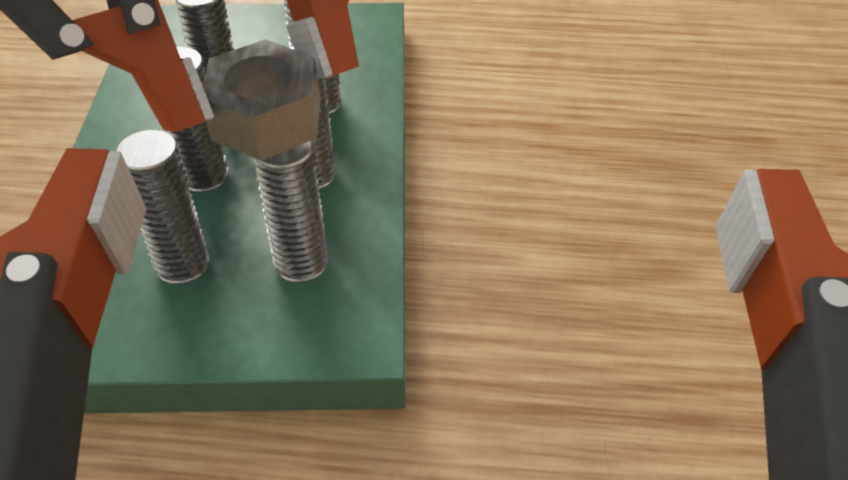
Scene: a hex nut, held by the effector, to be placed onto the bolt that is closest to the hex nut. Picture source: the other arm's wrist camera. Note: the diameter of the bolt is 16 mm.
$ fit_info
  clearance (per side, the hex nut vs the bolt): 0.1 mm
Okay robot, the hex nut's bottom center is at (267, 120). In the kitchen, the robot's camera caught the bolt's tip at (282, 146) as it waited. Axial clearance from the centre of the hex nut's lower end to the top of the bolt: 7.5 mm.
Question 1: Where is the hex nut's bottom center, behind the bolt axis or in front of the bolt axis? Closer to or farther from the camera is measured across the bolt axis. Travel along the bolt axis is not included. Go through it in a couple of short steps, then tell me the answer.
Bottom at (267, 120), bolt at (282, 146)
Gap along the axis ≈ 7.5 mm
Pushed straight on, it lands at (271, 143)
Its miss has a component of 4.4 px away from the viewer
Scale that way ≈ 2.48 px/mm
Offset = 4.4 / 2.48 = 1.8 mm
So: behind
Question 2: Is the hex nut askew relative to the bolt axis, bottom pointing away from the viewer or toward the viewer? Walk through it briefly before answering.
If it were straight, the hex nut would be seen about 53° from end-on
It's seen about 50° from end-on
Its tail end leans 53 - 50 = 3° toward the viewer, so its bottom points away from the viewer
So: away
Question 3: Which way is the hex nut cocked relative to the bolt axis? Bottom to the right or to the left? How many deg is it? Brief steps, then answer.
Bottom at (267, 120)
10 mm back along its center line: (261, 88)
If it were straight, that would be at (261, 87)
The difference has a component of 0.9 px to the left
At about 4.22 px/mm, that's 0.9 / 4.22 = 0.2 mm
Its tail end leans asin(0.2 / 10) = 1° that way, so its bottom points to the right
So: right, 1°
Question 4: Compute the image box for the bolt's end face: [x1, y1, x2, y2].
[254, 129, 311, 165]
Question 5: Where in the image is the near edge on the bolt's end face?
(285, 164)
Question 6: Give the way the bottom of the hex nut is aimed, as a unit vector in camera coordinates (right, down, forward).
[0.01, 0.65, 0.76]
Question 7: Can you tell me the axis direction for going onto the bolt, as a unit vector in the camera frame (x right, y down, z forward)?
[0.00, 0.69, 0.72]
